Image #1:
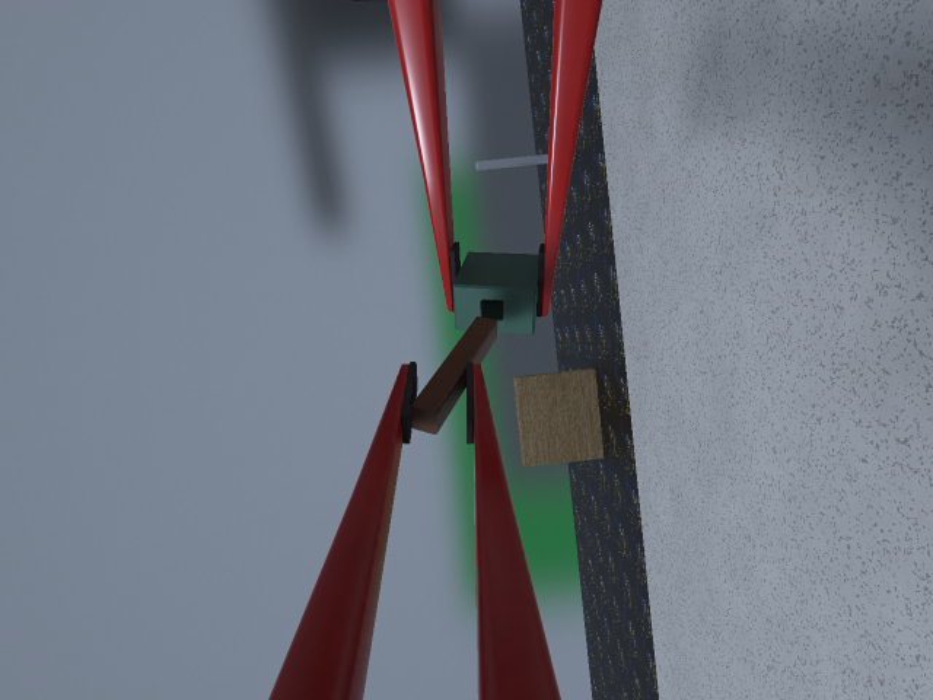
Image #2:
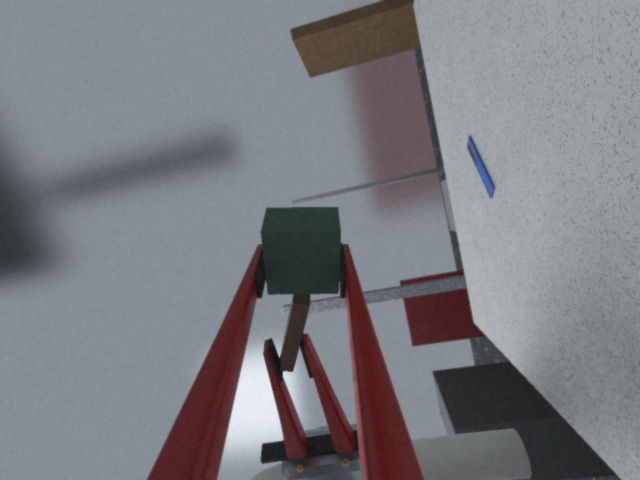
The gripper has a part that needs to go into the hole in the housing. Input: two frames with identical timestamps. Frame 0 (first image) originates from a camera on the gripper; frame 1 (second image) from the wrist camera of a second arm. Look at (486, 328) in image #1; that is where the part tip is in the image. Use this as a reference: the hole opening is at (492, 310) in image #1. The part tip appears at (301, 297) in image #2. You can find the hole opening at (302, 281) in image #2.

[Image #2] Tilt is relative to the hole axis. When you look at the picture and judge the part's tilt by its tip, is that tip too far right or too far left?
The tip is too far right.
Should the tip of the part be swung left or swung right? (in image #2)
It should be swung left.
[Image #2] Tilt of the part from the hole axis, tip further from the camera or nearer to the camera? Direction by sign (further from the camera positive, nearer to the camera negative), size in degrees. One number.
-1
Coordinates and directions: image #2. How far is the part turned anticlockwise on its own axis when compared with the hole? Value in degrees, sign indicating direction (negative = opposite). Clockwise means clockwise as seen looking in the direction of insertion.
-2
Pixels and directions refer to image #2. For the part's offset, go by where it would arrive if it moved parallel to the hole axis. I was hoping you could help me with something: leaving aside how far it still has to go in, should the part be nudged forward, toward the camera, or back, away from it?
forward
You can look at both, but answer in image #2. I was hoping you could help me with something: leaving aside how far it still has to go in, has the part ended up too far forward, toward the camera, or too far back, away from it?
back
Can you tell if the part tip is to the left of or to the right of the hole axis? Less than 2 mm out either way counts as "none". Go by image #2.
none
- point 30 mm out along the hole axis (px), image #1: (481, 349)
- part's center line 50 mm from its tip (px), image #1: (433, 405)
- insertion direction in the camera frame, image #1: [0.18, -0.54, 0.82]
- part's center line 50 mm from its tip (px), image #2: (288, 357)
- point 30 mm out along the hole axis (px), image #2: (303, 323)
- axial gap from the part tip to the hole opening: 12.4 mm
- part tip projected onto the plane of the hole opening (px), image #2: (301, 279)
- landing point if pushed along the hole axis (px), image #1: (490, 313)
